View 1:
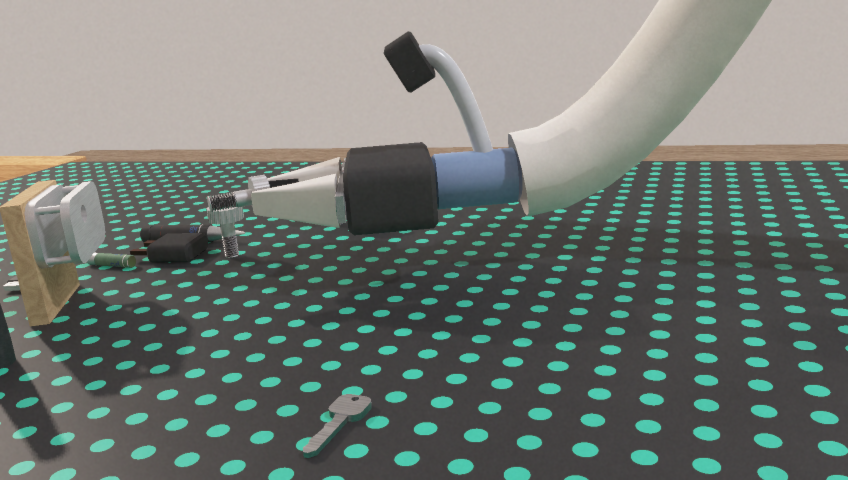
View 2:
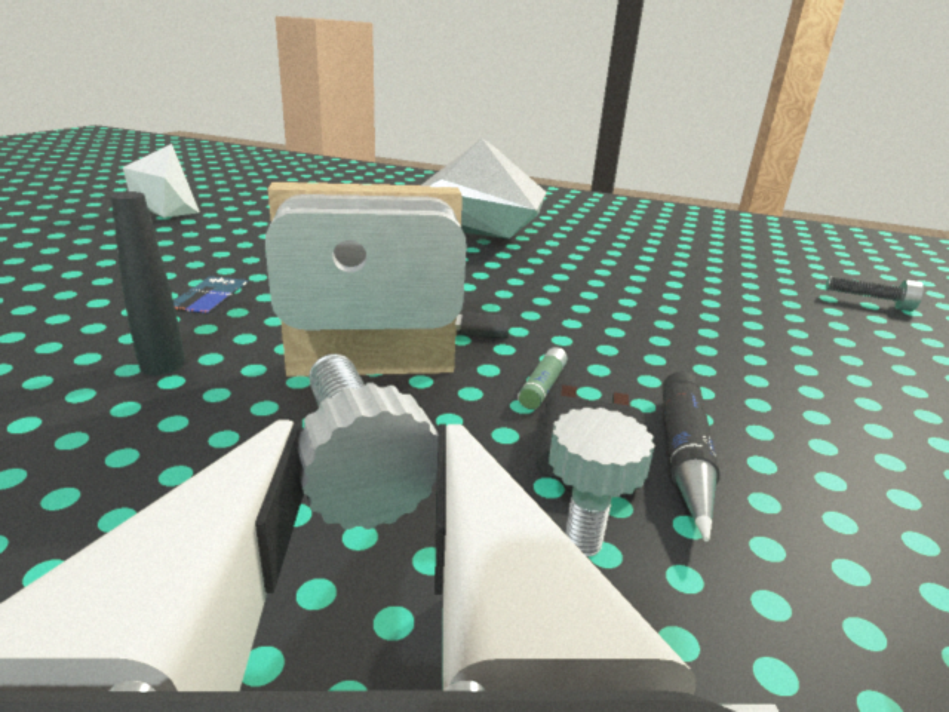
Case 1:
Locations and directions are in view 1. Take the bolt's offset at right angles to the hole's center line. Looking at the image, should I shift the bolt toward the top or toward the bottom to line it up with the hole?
Shift it toward the top of the image.
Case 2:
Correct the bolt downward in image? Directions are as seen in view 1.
No
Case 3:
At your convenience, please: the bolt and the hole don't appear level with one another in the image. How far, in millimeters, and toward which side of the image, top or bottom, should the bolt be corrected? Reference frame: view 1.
Toward the top, 3.1 mm
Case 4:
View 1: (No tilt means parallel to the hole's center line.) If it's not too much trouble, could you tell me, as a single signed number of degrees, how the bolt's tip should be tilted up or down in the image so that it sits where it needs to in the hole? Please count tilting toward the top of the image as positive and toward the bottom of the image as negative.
+3°
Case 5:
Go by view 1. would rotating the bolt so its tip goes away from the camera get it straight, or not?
yes
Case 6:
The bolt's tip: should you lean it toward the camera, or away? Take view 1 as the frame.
away
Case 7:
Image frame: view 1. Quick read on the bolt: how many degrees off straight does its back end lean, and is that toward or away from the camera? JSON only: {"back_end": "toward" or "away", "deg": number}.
{"back_end": "away", "deg": 14}
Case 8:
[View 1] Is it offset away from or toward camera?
Toward
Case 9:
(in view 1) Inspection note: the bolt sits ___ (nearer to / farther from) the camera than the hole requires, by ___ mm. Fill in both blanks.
Nearer to, 1.7 mm
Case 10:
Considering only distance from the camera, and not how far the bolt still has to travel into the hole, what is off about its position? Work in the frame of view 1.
It is too close to the camera
